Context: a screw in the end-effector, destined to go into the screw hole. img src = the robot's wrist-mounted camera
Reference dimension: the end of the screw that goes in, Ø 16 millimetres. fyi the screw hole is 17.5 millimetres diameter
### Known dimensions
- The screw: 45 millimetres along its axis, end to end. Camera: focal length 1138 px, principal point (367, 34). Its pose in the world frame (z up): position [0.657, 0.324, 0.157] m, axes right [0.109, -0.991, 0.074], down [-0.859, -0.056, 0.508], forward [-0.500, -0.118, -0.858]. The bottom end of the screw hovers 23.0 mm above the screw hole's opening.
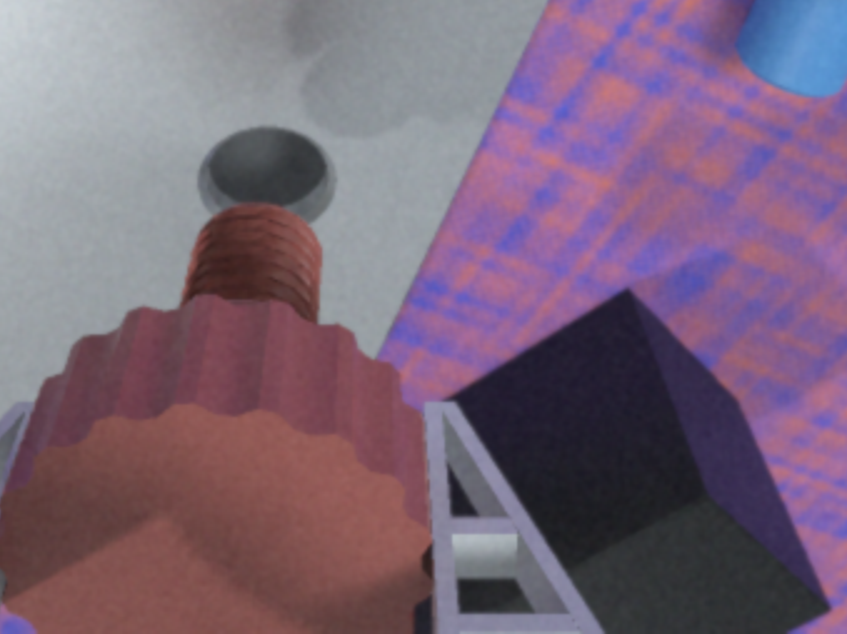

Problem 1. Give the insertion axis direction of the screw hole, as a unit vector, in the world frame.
[0.00, 0.00, -1.00]
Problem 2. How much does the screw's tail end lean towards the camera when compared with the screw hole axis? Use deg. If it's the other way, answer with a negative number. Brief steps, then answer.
Tip at (257, 253)
30 mm back along its center line: (231, 440)
If it were straight, that would be at (255, 456)
The difference has a component of 15.4 px towards the camera
At about 6.85 px/mm, that's 15.4 / 6.85 = 2.2 mm
Its tail end leans asin(2.2 / 30) = 4° that way, so its tip points away from the camera
=> +4
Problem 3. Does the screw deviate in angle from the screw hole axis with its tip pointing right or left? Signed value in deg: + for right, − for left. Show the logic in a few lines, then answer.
Tip at (257, 253)
30 mm back along its center line: (231, 440)
If it were straight, that would be at (255, 456)
The difference has a component of 23.7 px left
At about 10.19 px/mm, that's 23.7 / 10.19 = 2.3 mm
Its tail end leans asin(2.3 / 30) = 4° that way, so its tip points right
=> +4
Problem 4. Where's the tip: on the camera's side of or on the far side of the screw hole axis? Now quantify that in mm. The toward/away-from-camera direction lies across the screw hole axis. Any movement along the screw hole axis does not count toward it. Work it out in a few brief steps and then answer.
Tip at (257, 253), screw hole at (267, 182)
Gap along the axis ≈ 23.0 mm
Pushed straight in, it lands at (259, 142)
Its miss has a component of 41.0 px towards the camera
Scale that way ≈ 5.7 px/mm
Offset = 41.0 / 5.7 = 7.2 mm
=> camera's side, 7.2 mm
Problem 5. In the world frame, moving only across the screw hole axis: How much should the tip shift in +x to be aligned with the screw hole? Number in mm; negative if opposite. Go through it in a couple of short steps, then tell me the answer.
Move right ≈ 1.2 mm, along [0.06, -1.00, 0.00]
Move away from the camera ≈ 7.2 mm, along [-1.00, -0.06, 0.00]
x: 1.2 × 0.06 + 7.2 × -1.0 = -7.1 mm
=> -7.1
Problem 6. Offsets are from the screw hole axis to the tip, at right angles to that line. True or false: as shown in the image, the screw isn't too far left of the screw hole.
False
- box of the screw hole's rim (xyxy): [206, 133, 328, 230]
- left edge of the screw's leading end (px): (198, 250)
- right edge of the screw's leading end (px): (317, 255)
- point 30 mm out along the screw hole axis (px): (267, 337)
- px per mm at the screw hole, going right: 7.0
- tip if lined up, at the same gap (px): (267, 296)
